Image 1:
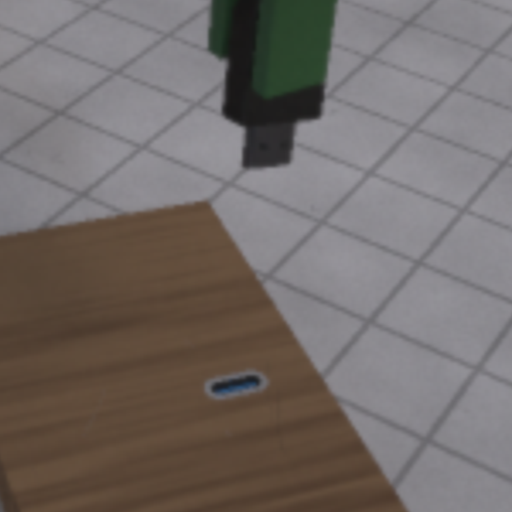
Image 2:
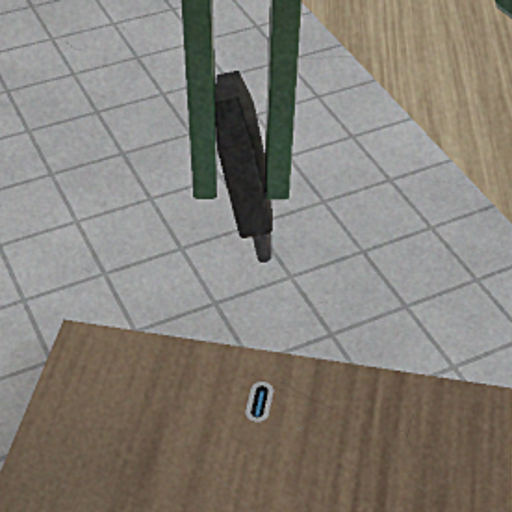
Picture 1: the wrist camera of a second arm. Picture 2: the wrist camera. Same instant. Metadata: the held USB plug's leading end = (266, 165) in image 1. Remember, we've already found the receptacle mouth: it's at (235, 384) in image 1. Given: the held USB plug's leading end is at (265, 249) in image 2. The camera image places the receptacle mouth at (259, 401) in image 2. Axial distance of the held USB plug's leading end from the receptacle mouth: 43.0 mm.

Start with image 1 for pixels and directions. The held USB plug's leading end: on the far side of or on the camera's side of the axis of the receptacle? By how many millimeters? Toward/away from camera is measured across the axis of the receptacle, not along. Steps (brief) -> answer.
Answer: Image 1: tip at (266, 165), receptacle at (235, 384)
Image 2: tip at (265, 249), receptacle at (259, 401)
Let g be the gap along the axis, d the offset away from image 1's camera, and s the offset to the right in image 1
s ≈ 0.6 mm
In image 1 it looks 31.7 mm out along the axis: 0.73 g + 0.68 d = 31.7
In image 2 it looks 0.0 mm across the axis (right is positive): -0.81 d + 0.59 s = 0.0
Solving: g = 43.0 mm, d = 0.4 mm
Final answer: Far side, 0.4 mm

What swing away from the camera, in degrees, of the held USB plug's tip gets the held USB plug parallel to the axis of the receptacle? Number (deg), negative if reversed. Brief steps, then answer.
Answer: If it were straight, the held USB plug would be seen about 56° from end-on
It's seen about 72° from end-on
Its rear end leans 72 - 56 = 16° away from the camera, so its tip points towards the camera
Final answer: 16

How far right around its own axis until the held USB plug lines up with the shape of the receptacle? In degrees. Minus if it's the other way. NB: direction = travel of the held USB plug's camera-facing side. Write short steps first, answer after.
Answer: Across its tip, its midline runs from (243, 168) to (288, 162)
Matched to the receptacle, that would run from (240, 166) to (291, 163)
So it's rolled about 11° right
Final answer: -11
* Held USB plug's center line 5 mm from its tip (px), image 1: (270, 131)
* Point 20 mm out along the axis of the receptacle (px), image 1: (247, 289)
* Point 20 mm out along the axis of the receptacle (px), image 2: (261, 340)
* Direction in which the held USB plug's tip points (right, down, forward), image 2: [0.21, 0.66, 0.72]
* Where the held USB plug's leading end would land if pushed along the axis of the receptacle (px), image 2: (260, 398)
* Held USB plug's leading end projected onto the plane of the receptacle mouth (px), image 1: (239, 383)
